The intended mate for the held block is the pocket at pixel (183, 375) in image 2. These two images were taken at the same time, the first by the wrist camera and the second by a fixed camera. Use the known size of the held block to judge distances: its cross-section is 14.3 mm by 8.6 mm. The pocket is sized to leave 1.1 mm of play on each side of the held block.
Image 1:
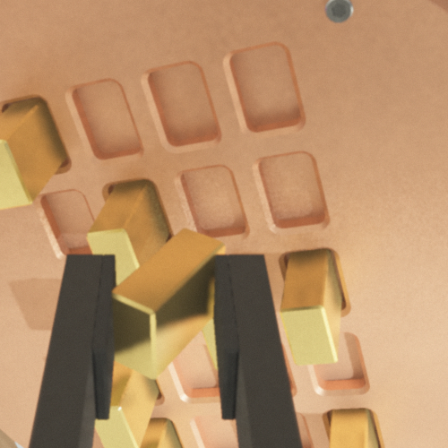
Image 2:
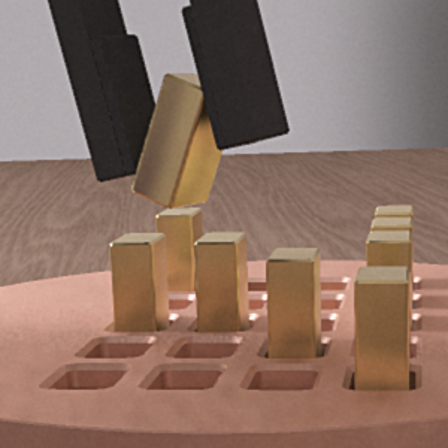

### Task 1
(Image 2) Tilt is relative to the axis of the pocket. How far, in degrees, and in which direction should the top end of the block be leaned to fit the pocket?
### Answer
19° to the left

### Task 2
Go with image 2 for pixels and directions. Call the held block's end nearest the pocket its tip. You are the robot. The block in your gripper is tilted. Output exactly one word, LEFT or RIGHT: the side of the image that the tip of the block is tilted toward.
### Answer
LEFT

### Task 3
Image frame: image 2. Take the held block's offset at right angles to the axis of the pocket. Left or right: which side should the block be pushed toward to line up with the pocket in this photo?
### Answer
right

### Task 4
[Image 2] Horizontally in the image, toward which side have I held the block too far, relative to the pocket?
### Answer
The left.

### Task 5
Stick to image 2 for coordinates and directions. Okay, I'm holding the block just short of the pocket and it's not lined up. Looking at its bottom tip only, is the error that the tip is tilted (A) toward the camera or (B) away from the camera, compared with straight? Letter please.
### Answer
B

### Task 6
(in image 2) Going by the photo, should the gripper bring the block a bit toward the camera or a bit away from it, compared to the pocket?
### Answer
A bit toward the camera, 19 mm.

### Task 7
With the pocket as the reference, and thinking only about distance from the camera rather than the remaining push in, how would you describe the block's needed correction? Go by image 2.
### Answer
Closer to the camera
